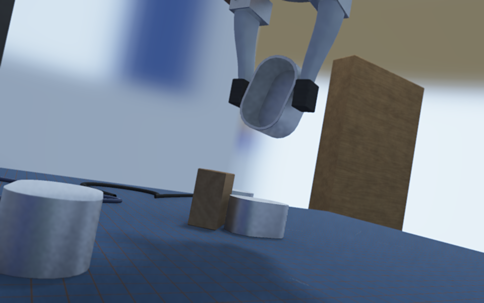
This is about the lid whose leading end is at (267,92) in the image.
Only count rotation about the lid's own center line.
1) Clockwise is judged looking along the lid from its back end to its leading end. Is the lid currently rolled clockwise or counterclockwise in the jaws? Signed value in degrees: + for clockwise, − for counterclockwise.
-15.9
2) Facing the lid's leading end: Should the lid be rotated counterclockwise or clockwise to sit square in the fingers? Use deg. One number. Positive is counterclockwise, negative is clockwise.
15.9
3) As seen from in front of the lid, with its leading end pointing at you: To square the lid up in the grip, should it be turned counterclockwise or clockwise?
Counterclockwise
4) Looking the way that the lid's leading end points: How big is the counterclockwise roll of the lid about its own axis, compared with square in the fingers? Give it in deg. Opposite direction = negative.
15.9
